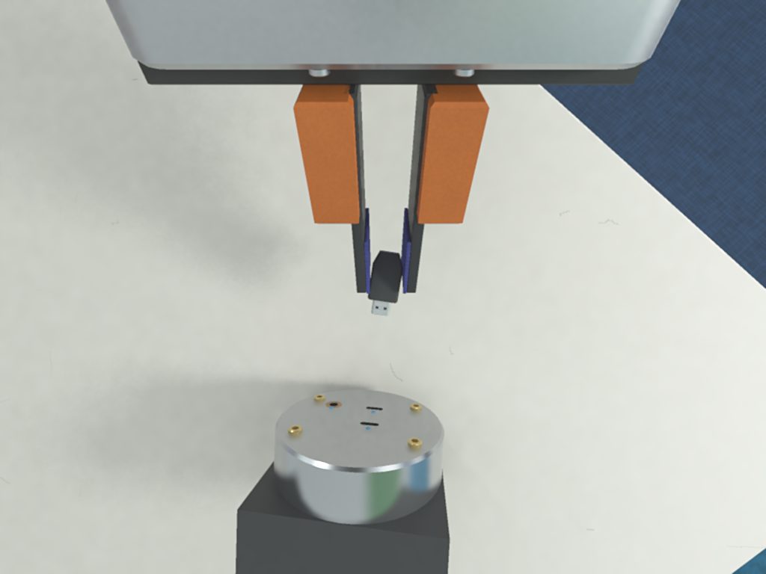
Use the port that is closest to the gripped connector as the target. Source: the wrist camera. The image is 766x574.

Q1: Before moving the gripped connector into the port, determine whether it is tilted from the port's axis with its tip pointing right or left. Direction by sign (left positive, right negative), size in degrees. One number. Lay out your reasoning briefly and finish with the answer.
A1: Tip at (379, 314)
20 mm back along its center line: (386, 270)
If it were straight, that would be at (382, 269)
The difference has a component of 4.7 px right
At about 2.28 px/mm, that's 4.7 / 2.28 = 2.1 mm
Its rear end leans asin(2.1 / 20) = 6° that way, so its tip points left
Answer: 6

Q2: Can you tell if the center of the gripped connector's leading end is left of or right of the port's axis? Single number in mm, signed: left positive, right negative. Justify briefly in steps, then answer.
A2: Tip at (379, 314), port at (369, 424)
Gap along the axis ≈ 50.3 mm
Pushed straight in, it lands at (374, 423)
Its miss has a component of 5.2 px right
Scale that way ≈ 2.2 px/mm
Offset = 5.2 / 2.2 = 2.4 mm
Answer: -2.4

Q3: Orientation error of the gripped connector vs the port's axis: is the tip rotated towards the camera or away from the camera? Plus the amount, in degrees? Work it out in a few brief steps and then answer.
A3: If it were straight, the gripped connector would be seen about 82° from end-on
It's seen about 72° from end-on
Its rear end leans 82 - 72 = 10° towards the camera, so its tip points away from the camera
Answer: away, 10 deg

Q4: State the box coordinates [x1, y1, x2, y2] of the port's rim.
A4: [360, 421, 379, 426]

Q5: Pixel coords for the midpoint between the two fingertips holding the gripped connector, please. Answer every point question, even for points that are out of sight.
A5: (386, 275)
